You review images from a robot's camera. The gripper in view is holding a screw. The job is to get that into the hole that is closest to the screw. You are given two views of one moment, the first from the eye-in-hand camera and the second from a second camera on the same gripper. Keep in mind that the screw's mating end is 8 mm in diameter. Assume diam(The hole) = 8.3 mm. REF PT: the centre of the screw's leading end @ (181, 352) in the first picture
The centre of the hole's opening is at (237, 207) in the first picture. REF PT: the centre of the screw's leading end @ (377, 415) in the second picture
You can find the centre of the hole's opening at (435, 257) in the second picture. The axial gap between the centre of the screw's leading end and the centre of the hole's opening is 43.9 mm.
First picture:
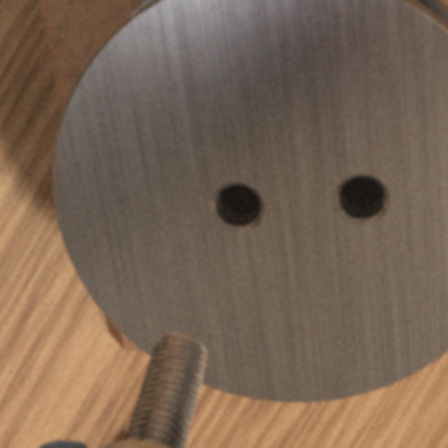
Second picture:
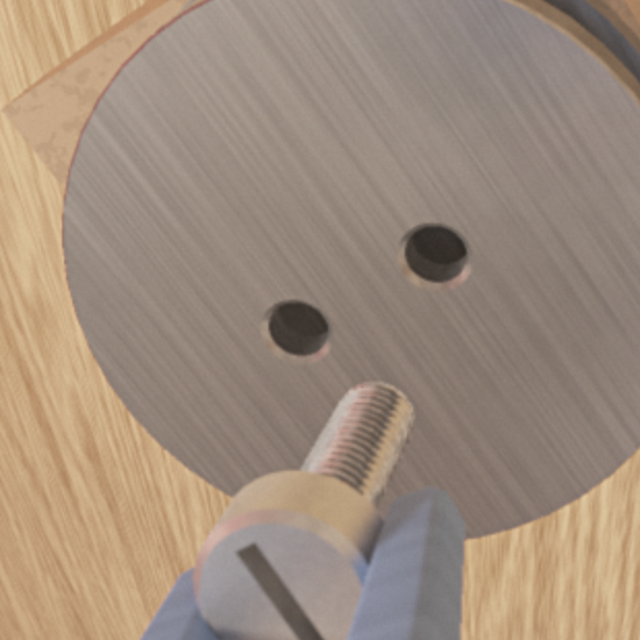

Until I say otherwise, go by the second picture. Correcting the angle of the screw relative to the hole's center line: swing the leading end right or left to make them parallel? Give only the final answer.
Left
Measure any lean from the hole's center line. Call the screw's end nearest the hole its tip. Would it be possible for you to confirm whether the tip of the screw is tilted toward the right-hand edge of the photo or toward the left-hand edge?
It is tilted toward the right-hand edge.
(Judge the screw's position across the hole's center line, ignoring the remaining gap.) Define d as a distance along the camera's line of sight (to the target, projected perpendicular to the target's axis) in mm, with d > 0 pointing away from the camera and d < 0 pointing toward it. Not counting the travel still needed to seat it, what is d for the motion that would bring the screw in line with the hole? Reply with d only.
3.7
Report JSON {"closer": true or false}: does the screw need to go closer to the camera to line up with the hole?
{"closer": false}
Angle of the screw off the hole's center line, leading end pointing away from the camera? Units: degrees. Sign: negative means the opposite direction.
5
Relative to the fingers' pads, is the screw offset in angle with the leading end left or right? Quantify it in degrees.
0°
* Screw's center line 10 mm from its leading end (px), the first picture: (167, 399)
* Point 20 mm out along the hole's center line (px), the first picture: (221, 258)
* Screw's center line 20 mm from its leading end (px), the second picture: (323, 517)
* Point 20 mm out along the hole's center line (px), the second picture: (410, 332)
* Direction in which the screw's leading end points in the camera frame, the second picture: [0.13, -0.31, 0.94]
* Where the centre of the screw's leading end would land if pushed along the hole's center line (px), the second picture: (440, 232)
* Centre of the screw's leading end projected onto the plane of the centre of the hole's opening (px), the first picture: (225, 222)
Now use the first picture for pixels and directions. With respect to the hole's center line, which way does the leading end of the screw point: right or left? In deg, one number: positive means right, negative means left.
-2
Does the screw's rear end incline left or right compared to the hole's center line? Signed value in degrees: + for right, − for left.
2
